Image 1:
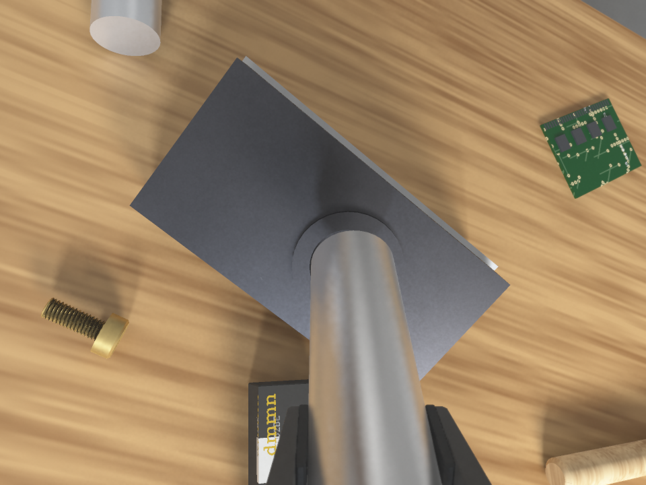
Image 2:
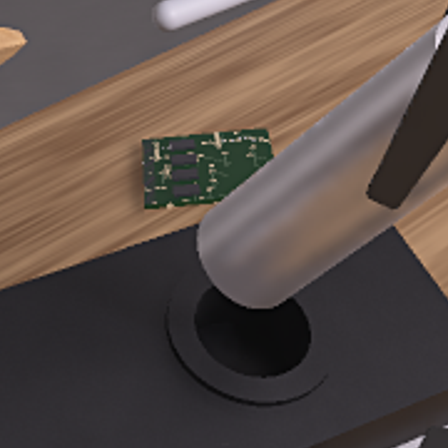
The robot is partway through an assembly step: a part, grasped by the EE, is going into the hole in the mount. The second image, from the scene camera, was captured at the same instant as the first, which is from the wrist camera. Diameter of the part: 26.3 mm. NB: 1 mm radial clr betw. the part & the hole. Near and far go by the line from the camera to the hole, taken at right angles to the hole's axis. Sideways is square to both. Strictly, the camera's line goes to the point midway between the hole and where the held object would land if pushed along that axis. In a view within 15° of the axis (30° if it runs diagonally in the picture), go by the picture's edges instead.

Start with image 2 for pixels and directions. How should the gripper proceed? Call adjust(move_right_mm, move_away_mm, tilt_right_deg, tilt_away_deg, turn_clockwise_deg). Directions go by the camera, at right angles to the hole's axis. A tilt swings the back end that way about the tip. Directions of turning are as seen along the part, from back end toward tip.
adjust(7.6, -0.4, -21, 0, 0)
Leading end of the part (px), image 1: (352, 265)
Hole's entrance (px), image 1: (348, 267)
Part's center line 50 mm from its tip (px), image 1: (364, 393)
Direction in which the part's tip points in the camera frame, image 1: [-0.01, -0.56, 0.83]
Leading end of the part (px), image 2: (246, 255)
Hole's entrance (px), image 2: (252, 326)
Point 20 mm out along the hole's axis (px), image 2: (274, 277)
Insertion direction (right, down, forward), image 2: [-0.17, 0.61, 0.77]
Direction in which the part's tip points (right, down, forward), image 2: [-0.49, 0.44, 0.76]
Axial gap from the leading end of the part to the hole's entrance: 23 mm
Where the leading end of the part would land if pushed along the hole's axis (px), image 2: (223, 312)
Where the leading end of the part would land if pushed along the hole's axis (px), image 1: (348, 247)
